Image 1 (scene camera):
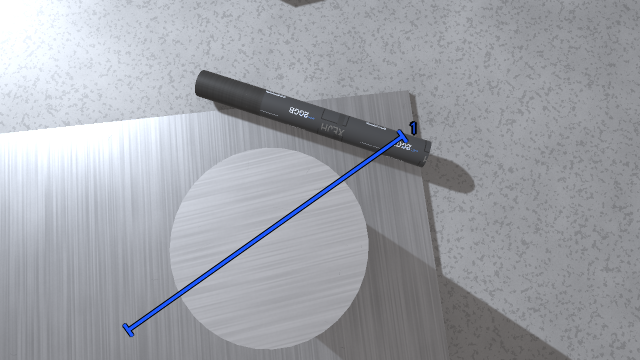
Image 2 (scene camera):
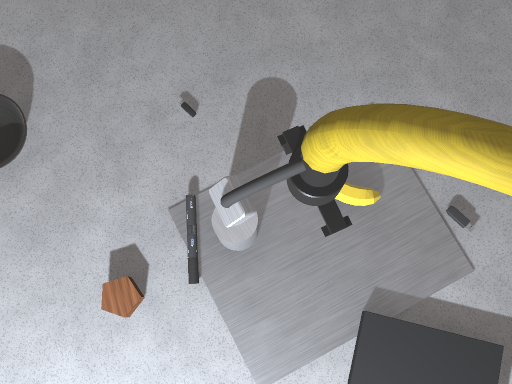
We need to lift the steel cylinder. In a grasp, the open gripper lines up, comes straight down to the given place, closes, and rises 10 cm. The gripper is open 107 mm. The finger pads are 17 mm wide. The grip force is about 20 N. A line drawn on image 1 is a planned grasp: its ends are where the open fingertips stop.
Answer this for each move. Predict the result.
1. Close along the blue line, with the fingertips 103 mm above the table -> The fingers miss it, and close on air.
